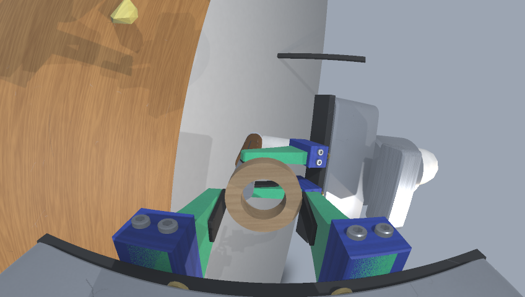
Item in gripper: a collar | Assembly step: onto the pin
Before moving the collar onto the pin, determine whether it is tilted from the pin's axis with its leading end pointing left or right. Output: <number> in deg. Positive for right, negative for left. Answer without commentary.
0

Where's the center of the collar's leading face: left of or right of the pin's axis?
right

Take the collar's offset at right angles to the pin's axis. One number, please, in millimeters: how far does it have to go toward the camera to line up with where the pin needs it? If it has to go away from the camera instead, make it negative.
-12.3 mm

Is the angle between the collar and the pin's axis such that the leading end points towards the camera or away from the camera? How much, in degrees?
0°

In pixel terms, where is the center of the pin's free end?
(240, 189)

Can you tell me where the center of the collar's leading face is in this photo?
(263, 191)

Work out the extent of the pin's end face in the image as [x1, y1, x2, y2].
[227, 177, 253, 200]

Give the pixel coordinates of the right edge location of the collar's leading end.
(298, 196)

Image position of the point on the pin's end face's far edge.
(238, 200)

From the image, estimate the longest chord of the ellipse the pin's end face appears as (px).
26

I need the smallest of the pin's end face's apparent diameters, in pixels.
23

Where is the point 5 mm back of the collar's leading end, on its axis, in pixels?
(263, 195)

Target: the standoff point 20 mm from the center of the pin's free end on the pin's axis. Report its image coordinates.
(236, 203)

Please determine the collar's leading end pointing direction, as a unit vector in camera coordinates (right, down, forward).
[0.02, -0.23, 0.97]

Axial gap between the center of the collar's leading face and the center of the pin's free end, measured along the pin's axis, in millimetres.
25.0 mm

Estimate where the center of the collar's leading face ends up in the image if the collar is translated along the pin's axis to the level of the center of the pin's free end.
(264, 174)
